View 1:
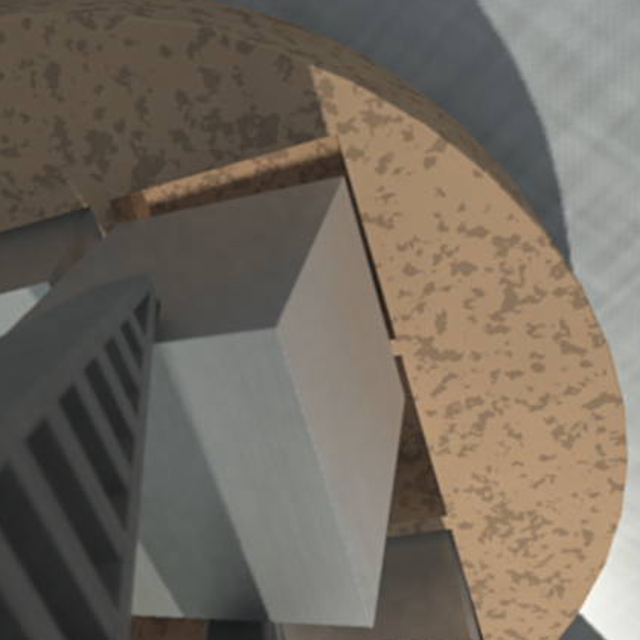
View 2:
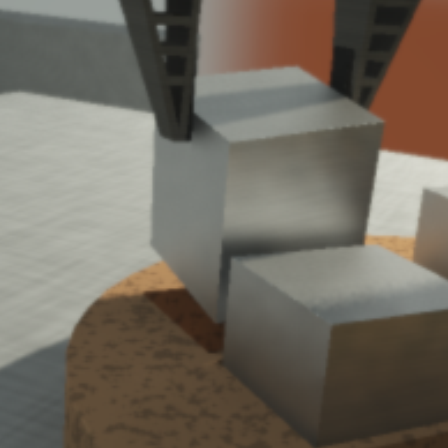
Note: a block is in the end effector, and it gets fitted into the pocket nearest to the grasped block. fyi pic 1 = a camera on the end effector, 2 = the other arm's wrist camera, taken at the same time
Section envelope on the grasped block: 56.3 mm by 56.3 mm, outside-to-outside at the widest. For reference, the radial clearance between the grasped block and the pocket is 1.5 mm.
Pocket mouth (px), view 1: (253, 270)
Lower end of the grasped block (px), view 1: (258, 308)
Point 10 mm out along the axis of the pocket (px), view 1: (252, 290)
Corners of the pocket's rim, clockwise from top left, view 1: (107, 200), (337, 133), (396, 338), (185, 382)
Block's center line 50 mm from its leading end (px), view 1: (193, 436)
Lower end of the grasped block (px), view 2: (250, 268)
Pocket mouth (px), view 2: (244, 311)
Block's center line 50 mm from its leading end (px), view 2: (262, 142)
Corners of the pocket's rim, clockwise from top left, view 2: (140, 291), (273, 278), (356, 333), (209, 353)
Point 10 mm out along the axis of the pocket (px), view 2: (247, 286)
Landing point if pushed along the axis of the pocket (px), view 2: (246, 310)
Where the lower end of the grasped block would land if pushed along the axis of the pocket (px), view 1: (260, 274)
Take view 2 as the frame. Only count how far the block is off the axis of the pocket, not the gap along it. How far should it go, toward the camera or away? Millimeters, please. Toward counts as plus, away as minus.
+2 mm
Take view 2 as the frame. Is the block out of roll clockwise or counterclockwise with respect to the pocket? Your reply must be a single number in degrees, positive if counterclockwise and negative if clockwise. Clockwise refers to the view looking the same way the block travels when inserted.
0.0
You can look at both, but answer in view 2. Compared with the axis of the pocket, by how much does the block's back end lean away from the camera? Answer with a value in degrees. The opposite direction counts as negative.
-11.7
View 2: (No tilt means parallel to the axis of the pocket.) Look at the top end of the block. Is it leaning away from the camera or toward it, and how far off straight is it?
Toward the camera, 11.7 degrees
